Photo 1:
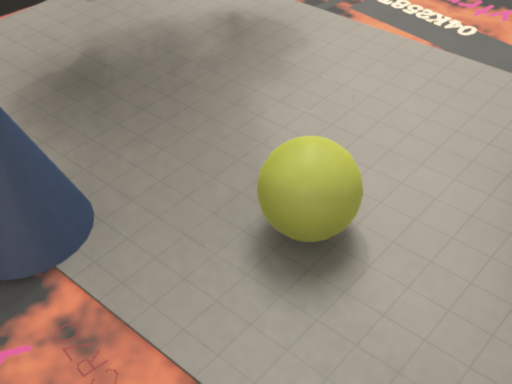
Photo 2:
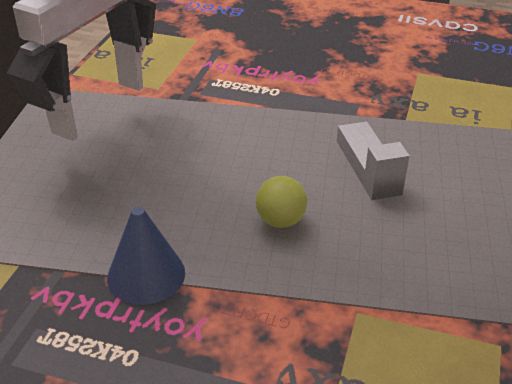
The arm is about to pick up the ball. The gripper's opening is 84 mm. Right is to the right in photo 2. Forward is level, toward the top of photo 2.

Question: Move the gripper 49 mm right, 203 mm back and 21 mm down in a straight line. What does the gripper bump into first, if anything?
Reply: The cone
